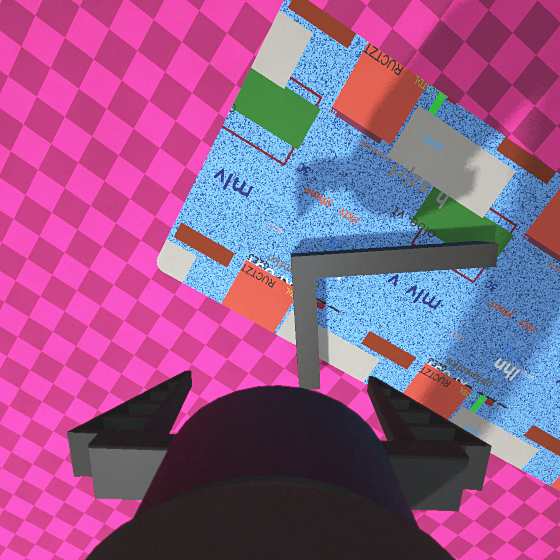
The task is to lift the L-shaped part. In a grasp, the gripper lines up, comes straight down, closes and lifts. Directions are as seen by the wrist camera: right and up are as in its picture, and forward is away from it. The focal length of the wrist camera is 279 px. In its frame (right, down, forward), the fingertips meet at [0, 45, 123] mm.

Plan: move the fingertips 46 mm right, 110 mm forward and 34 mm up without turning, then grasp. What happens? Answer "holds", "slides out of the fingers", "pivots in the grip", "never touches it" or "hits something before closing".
holds

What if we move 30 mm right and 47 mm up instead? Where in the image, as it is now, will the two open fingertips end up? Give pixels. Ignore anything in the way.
[260, 271] and [436, 276]

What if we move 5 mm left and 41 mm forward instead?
[204, 354] and [337, 358]

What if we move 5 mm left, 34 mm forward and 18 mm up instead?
[201, 324] and [339, 328]

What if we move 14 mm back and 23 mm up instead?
[180, 332] and [379, 338]
